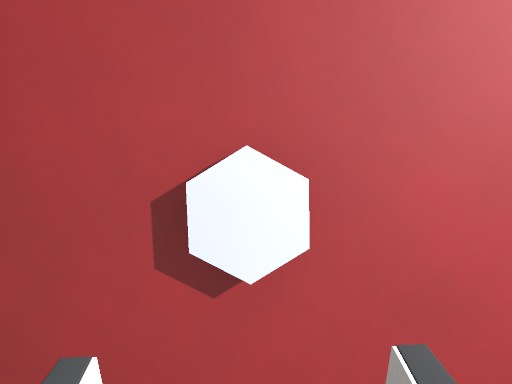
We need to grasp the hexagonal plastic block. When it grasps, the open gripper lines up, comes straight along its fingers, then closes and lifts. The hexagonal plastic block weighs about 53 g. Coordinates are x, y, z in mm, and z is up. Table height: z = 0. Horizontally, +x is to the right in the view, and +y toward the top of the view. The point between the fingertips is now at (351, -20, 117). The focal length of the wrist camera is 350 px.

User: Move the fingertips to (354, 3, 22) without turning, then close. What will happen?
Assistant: The fingers miss it, and close on air.

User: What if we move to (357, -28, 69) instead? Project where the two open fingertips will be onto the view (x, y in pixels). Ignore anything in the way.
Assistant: (164, 322) and (352, 316)
